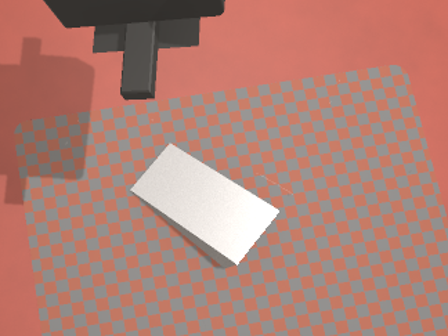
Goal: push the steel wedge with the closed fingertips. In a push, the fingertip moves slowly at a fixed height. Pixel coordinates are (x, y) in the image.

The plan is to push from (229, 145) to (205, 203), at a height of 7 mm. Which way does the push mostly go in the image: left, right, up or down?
down

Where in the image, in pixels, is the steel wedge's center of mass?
(213, 213)

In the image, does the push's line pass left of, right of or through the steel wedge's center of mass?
Left of it

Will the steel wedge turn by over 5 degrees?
Yes
